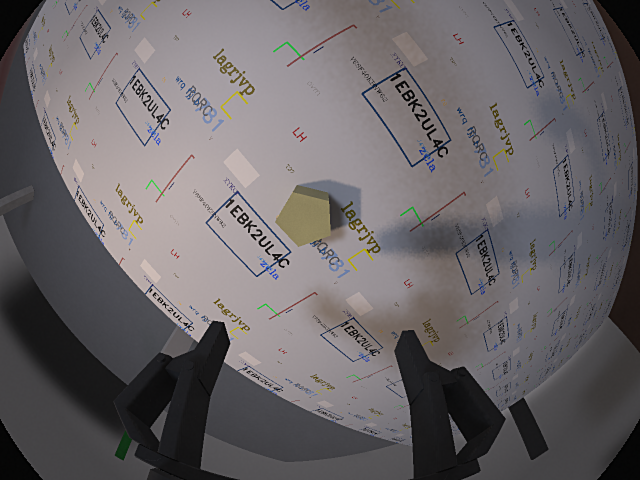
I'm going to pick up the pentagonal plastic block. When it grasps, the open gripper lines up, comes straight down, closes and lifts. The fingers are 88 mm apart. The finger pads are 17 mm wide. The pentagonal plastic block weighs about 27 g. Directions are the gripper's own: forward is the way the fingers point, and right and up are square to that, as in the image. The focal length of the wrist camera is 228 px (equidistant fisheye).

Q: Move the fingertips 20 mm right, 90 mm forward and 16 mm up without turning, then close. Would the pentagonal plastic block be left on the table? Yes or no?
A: Yes
